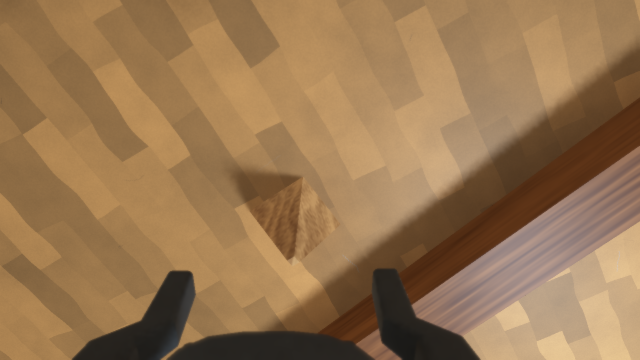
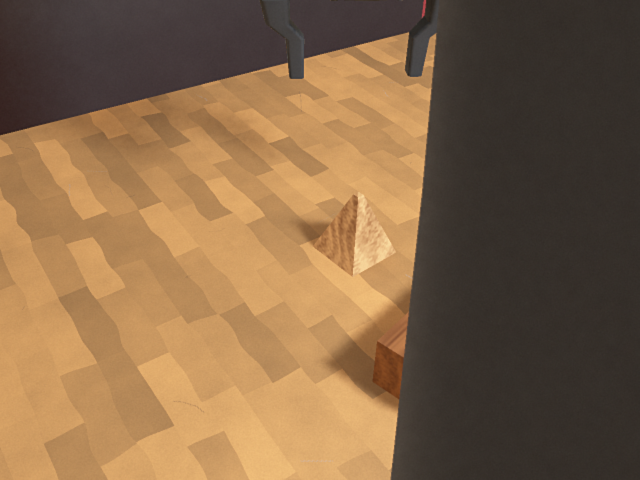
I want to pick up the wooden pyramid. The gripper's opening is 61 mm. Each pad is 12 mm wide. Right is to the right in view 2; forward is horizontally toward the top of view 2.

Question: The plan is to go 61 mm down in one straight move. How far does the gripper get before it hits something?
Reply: All the way
